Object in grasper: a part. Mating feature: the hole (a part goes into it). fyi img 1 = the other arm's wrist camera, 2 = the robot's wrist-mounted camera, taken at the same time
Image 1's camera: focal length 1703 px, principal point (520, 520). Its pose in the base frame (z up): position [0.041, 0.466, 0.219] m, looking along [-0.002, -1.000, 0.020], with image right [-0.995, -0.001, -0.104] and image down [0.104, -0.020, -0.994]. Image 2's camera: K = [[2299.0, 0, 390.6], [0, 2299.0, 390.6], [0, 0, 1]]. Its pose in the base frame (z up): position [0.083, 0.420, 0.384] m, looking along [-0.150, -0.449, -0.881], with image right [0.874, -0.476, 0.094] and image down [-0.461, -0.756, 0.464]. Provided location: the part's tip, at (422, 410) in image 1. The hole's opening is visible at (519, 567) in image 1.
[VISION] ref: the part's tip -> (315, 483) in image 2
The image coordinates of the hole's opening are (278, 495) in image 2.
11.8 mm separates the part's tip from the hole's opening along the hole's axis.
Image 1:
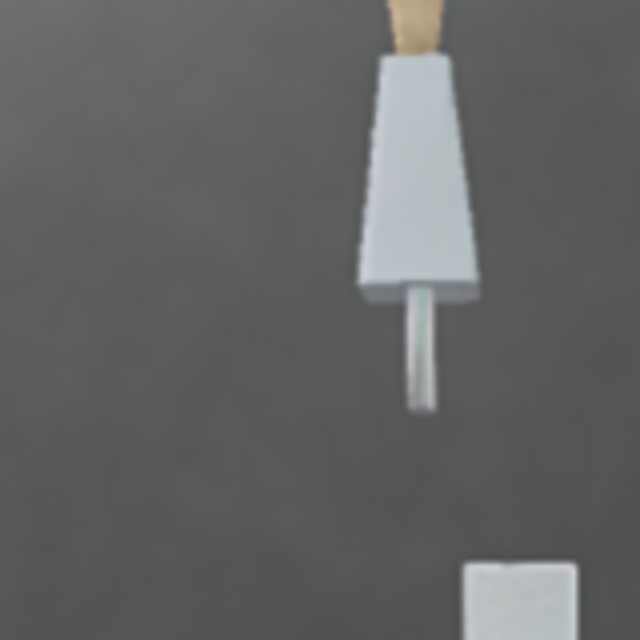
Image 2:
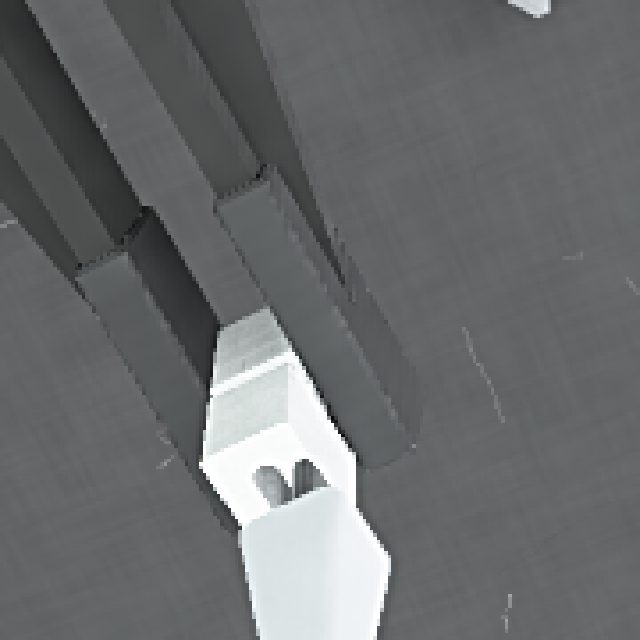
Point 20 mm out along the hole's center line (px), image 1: (519, 312)
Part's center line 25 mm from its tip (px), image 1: (417, 81)
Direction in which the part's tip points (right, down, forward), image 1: [0.02, 1.00, -0.04]
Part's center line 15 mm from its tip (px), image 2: (315, 599)
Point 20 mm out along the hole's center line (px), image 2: (266, 638)
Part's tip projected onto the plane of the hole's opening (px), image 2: (319, 404)
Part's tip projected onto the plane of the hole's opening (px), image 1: (422, 567)

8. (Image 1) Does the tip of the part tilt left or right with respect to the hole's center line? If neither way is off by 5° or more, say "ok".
ok

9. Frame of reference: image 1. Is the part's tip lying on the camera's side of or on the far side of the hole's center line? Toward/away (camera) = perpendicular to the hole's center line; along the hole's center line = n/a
Camera's side

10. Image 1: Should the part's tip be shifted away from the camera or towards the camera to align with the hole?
Away

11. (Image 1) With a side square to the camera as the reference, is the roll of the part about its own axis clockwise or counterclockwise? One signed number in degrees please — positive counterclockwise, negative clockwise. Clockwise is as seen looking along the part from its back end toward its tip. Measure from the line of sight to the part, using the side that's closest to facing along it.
-3
